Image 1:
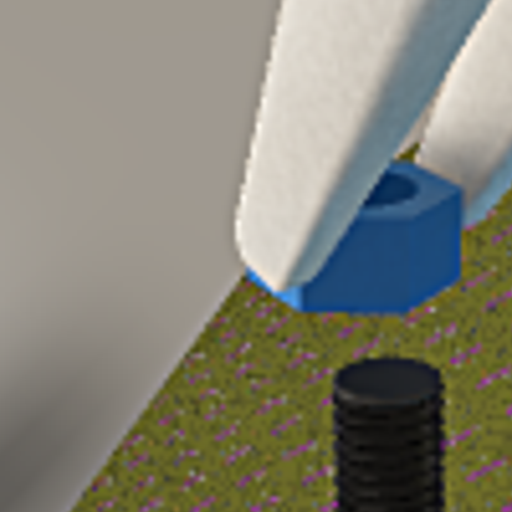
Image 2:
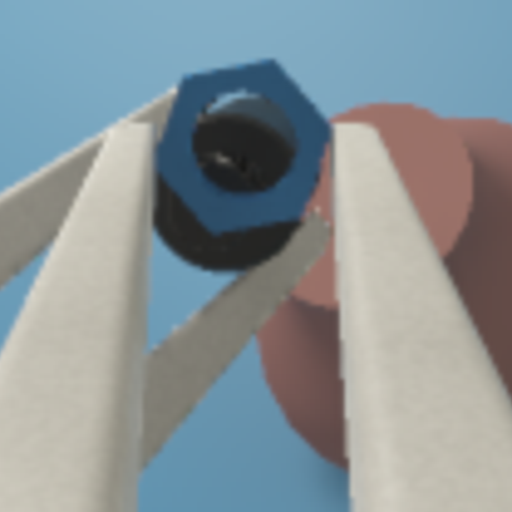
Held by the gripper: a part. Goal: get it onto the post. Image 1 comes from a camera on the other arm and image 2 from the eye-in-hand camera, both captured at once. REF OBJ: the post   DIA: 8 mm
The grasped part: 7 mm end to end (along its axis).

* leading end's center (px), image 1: (354, 282)
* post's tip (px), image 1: (387, 377)
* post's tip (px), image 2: (211, 205)
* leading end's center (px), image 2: (244, 142)
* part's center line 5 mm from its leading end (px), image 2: (243, 145)
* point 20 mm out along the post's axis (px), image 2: (191, 225)
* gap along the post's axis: 4.6 mm
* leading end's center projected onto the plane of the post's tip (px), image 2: (248, 139)
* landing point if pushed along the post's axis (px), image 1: (355, 343)
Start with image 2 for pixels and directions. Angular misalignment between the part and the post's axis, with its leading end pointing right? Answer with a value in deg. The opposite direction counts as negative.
-2
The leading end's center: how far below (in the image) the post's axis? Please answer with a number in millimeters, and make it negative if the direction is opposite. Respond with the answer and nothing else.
-5.6
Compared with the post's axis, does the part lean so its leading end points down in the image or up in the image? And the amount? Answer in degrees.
1° up
